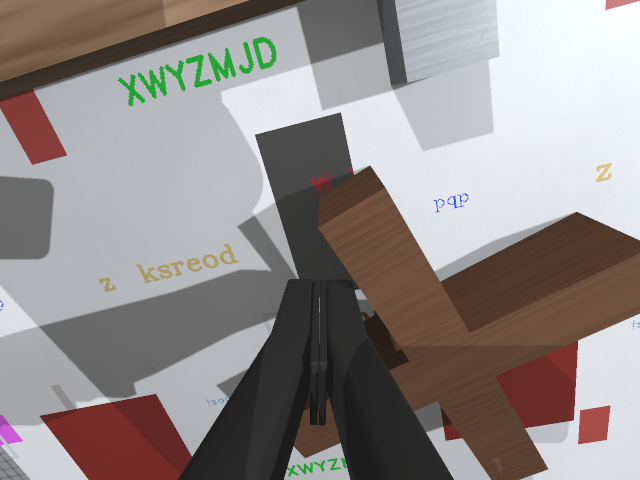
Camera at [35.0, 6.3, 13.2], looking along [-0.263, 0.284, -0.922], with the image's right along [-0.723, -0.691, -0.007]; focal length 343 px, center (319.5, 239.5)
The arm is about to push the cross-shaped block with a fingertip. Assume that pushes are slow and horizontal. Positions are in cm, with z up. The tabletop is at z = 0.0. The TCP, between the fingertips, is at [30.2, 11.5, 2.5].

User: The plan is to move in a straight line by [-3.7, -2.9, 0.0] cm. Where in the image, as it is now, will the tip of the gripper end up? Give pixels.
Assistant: [445, 316]

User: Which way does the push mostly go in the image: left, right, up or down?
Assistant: right

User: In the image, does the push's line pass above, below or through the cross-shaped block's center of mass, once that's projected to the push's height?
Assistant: Above it

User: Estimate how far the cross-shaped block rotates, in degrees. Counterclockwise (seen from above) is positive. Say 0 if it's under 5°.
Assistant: -26
